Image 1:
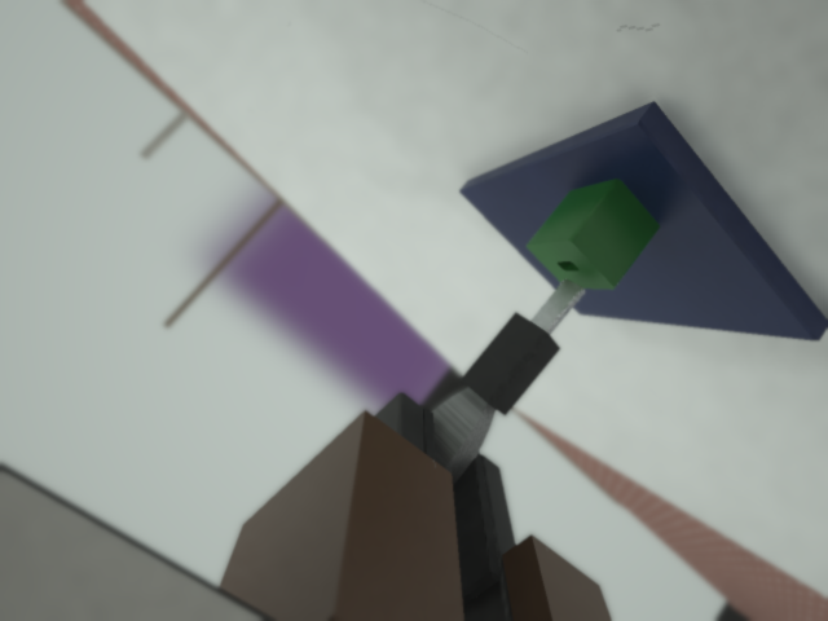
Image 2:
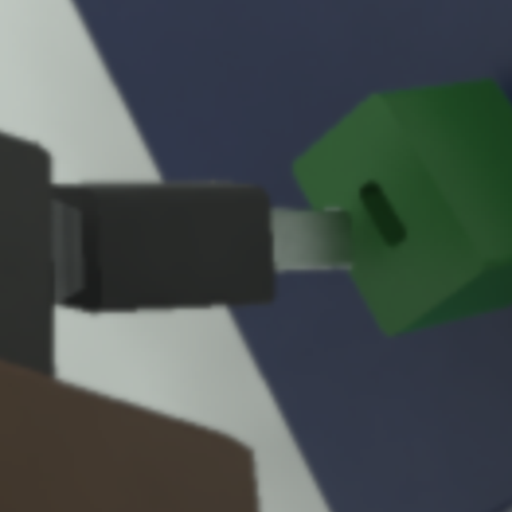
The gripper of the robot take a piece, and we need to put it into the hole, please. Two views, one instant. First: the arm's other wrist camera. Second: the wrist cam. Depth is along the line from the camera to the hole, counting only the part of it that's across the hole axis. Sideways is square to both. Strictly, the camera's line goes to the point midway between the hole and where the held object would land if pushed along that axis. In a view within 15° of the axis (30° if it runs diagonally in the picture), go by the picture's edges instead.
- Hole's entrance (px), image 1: (567, 266)
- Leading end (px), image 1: (575, 284)
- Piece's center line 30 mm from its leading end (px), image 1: (473, 409)
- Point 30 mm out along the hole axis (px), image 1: (469, 393)
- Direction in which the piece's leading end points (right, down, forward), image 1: [0.64, -0.77, 0.03]
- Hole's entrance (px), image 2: (382, 213)
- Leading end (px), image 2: (344, 237)
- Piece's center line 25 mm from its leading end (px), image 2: (94, 245)
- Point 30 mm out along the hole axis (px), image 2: (105, 267)
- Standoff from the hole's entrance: 1.5 mm
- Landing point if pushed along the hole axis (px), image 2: (357, 235)
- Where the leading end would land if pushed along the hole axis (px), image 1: (580, 278)

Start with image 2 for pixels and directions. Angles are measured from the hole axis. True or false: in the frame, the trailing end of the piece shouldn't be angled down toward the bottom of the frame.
False

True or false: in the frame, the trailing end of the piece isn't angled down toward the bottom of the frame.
True

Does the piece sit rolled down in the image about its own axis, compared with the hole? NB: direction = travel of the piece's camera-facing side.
Yes

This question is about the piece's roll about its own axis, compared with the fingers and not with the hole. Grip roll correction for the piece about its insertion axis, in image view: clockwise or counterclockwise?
counterclockwise

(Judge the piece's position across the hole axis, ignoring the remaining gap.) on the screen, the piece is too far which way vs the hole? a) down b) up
a

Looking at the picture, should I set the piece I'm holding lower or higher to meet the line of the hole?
higher

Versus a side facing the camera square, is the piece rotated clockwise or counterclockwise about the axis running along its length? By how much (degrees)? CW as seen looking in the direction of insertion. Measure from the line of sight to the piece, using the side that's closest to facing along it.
Clockwise, 6°

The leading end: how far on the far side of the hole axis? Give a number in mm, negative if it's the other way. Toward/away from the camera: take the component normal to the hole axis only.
3.3

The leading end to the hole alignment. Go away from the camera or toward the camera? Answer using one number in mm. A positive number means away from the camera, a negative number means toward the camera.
-3.3

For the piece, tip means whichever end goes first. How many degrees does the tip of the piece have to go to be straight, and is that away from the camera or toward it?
4°, away from the camera

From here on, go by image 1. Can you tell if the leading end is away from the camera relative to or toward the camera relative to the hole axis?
Away

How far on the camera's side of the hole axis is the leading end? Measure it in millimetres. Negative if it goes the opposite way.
-1.5
